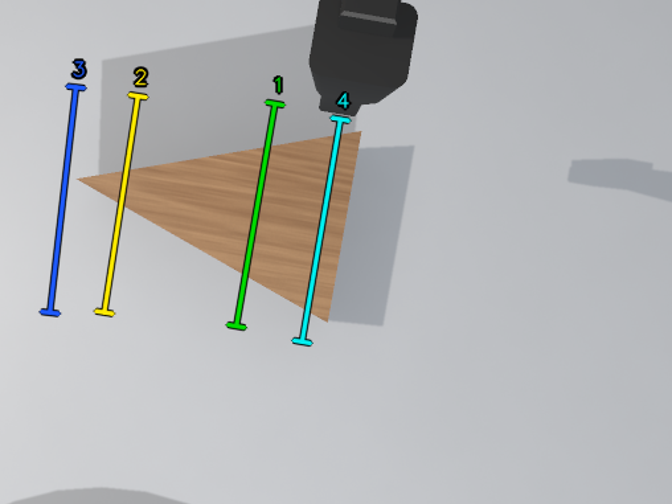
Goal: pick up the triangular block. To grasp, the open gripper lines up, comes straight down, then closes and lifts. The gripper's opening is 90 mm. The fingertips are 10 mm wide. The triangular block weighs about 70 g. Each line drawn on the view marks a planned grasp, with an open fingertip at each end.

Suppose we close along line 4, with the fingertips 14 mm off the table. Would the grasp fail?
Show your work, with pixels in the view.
Open fingertips: [302, 341] and [340, 119]
Way in: clear.
The fingers overlap it by 17 mm from their tips.
Width at the pads: 70 mm
Once gripped, the pads press on it about 20° from head-on.
Weight: about 70 g
Center of mass: [256, 215], 27 mm horizontally from the middle of where it's gripped
The pads can hold that.
Answer: No.
